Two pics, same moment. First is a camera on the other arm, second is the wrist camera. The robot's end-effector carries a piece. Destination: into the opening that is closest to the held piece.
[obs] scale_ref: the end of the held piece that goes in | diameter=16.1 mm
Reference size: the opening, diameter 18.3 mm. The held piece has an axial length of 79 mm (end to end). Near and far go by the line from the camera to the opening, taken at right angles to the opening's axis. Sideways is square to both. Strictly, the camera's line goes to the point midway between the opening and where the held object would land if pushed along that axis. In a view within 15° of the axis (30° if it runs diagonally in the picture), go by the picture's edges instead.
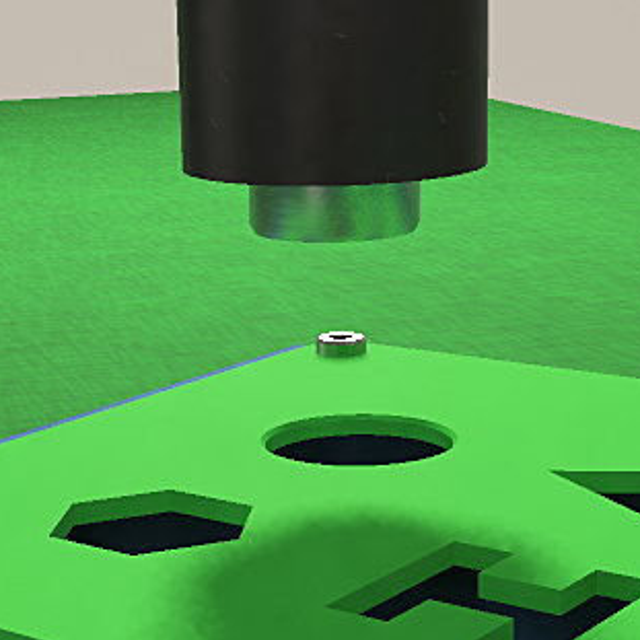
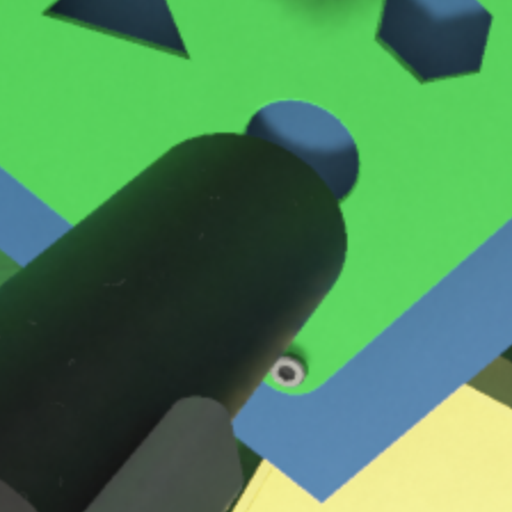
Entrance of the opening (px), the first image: [358, 438]
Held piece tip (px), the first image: [334, 229]
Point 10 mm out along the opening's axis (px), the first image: [357, 338]
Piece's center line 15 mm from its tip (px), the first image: [332, 66]
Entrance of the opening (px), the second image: [299, 156]
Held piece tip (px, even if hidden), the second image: [260, 210]
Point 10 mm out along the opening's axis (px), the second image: [274, 181]
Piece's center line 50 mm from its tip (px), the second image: [79, 399]
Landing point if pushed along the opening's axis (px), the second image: [312, 156]
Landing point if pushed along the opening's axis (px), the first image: [337, 440]
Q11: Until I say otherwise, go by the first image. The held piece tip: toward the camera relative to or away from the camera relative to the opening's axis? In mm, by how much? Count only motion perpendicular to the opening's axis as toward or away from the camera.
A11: Toward, 0.5 mm
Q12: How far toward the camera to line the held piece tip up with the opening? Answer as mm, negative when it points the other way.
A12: -0.5
